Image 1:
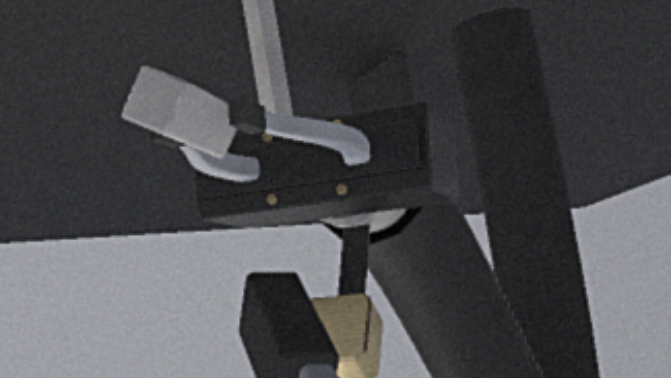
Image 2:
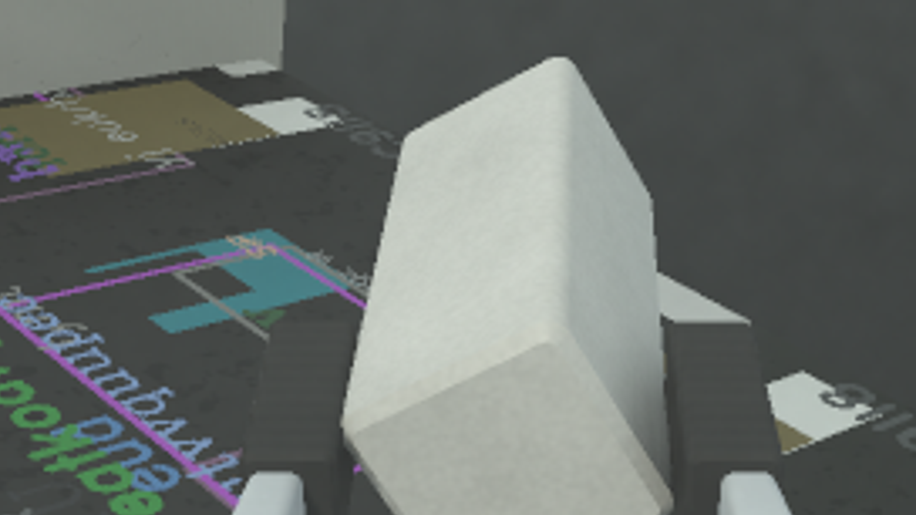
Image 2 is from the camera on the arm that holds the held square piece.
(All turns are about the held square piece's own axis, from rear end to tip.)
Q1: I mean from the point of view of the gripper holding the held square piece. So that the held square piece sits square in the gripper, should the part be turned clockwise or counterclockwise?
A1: Clockwise
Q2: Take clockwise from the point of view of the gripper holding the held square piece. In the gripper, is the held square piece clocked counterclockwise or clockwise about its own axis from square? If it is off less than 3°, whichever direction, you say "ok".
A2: Counterclockwise
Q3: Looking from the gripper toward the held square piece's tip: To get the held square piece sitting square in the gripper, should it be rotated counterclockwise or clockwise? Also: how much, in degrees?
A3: Clockwise, 30°
